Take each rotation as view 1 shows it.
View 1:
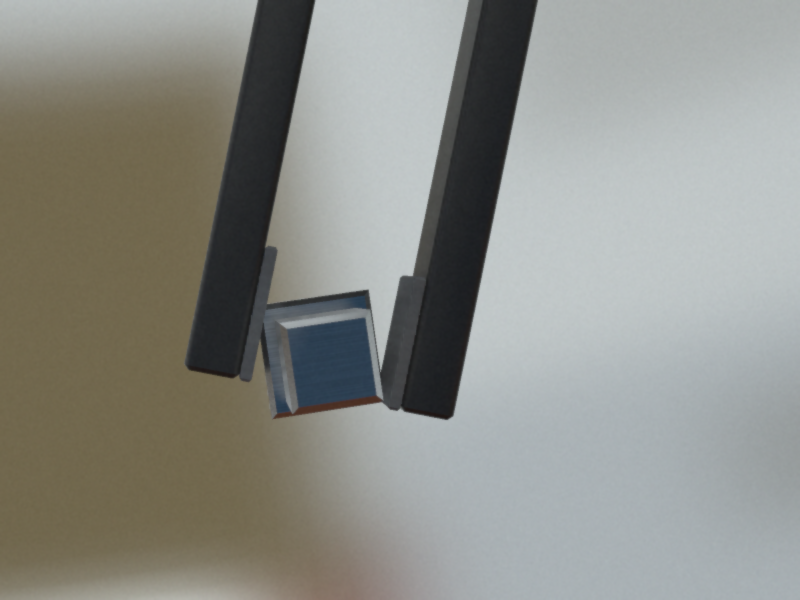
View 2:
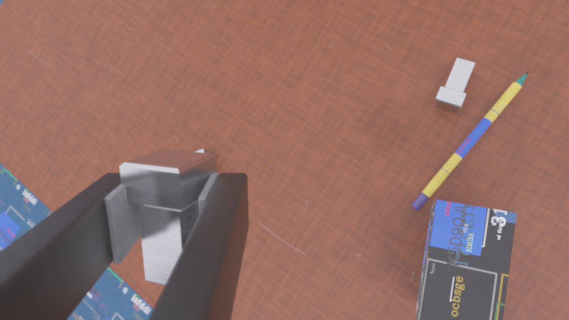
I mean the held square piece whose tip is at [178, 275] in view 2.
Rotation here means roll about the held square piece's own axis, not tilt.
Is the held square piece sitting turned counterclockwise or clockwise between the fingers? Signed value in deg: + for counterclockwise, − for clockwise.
20
